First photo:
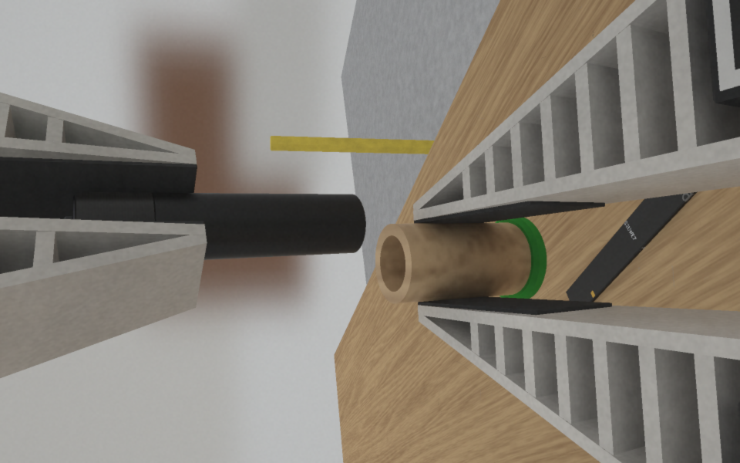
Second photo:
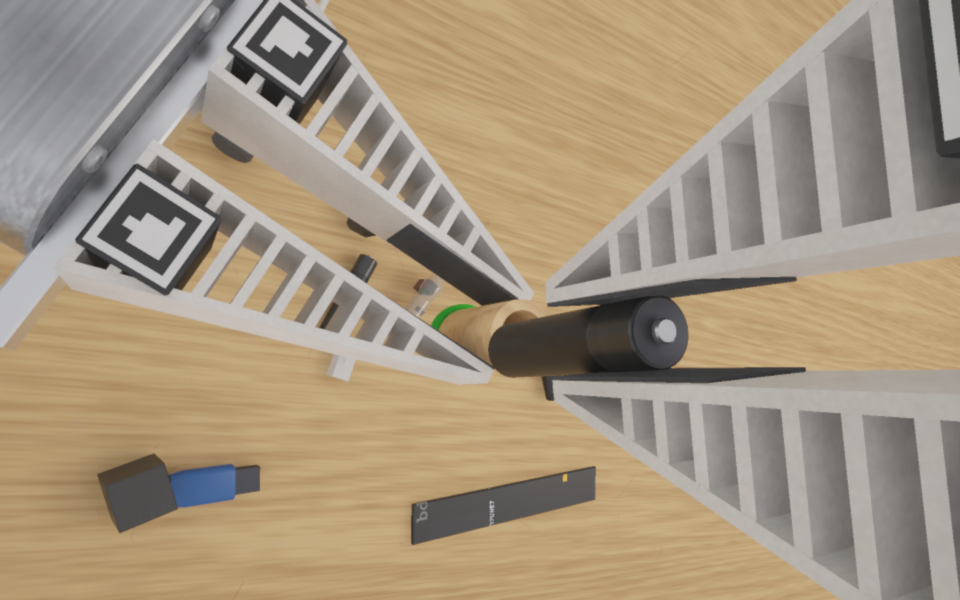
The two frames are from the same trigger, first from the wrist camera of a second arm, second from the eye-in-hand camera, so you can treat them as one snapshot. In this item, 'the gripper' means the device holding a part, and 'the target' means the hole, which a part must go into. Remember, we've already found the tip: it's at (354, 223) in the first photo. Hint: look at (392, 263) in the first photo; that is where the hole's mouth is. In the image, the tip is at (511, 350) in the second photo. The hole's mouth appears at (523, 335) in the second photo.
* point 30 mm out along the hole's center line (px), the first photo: (236, 270)
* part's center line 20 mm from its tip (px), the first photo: (242, 225)
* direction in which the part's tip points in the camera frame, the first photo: [0.89, -0.02, 0.45]
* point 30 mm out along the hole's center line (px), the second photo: (610, 328)
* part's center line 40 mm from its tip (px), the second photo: (642, 334)
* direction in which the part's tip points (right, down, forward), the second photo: [-0.43, 0.12, 0.90]
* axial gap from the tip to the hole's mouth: 10 mm
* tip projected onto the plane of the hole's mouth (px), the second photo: (487, 351)
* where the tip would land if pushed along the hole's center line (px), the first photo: (404, 223)

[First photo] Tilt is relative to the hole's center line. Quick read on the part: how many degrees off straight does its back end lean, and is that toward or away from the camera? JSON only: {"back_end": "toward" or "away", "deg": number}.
{"back_end": "toward", "deg": 2}

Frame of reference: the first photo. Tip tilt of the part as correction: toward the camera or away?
As correction, the tip should be tilted 2° toward the camera.

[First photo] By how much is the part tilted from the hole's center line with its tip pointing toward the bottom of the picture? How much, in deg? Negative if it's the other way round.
-1

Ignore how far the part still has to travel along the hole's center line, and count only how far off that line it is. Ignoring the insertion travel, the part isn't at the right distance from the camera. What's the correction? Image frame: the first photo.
Move it farther from the camera.
